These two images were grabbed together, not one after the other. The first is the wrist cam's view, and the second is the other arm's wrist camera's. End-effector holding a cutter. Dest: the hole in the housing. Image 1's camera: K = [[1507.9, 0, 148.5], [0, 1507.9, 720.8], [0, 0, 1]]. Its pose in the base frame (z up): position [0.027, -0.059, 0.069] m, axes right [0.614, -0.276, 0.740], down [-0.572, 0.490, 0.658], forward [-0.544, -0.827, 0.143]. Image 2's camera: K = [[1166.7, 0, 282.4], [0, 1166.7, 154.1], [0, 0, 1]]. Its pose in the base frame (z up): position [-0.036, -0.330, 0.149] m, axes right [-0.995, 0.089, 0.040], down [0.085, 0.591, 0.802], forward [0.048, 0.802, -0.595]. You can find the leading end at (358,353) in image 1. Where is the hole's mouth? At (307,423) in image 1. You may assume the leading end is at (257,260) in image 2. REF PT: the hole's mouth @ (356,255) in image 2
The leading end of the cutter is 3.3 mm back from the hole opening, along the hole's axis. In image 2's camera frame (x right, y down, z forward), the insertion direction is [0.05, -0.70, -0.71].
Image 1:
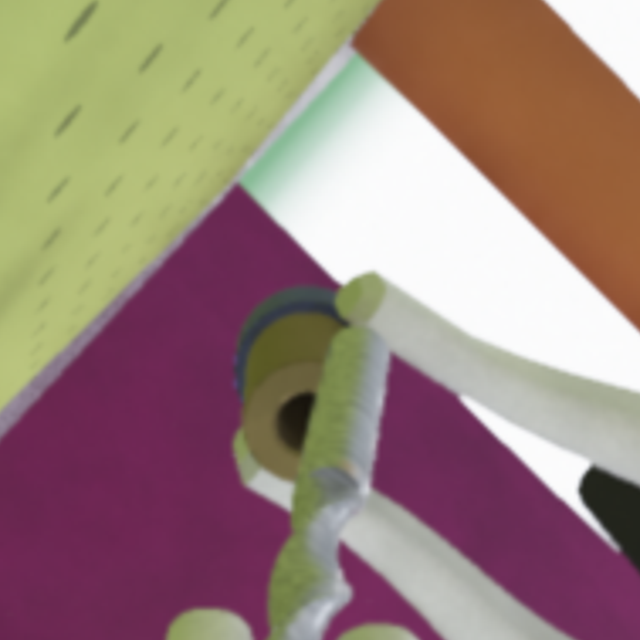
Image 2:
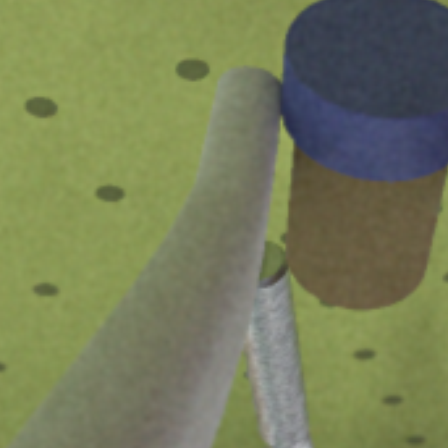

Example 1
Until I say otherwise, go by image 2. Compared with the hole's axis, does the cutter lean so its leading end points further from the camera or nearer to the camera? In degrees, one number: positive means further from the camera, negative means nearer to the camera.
-3
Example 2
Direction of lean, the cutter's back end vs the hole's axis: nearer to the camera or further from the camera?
further
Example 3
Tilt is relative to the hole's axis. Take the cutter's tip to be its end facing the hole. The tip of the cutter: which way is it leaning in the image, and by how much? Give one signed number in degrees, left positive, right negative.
7°
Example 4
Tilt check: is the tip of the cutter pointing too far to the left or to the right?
left
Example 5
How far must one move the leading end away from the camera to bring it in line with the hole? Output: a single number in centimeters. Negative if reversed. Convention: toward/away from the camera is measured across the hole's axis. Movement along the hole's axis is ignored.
-0.07
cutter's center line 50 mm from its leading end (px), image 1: (314,569)
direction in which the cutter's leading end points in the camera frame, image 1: [0.18, -0.56, 0.81]
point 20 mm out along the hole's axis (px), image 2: (340,364)
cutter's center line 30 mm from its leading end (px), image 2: (280,404)
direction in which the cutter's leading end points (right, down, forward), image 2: [-0.08, -0.68, -0.73]
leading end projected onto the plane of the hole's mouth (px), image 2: (258,240)
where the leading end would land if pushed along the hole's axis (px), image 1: (357,345)
